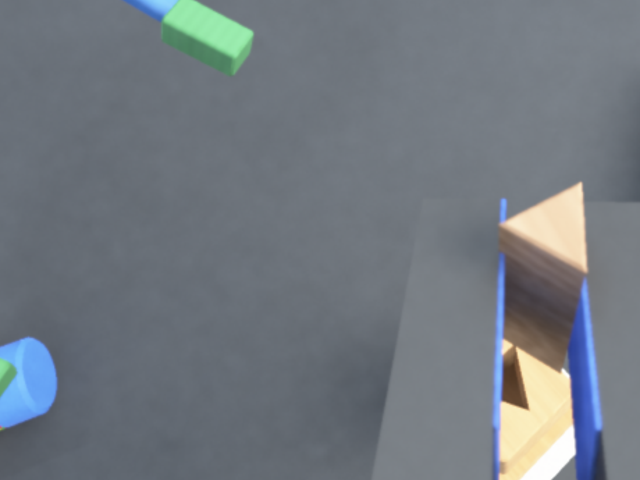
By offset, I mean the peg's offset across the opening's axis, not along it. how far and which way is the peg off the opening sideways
6 mm right

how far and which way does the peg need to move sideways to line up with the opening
6 mm left

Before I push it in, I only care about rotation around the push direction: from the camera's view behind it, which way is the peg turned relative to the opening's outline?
Clockwise
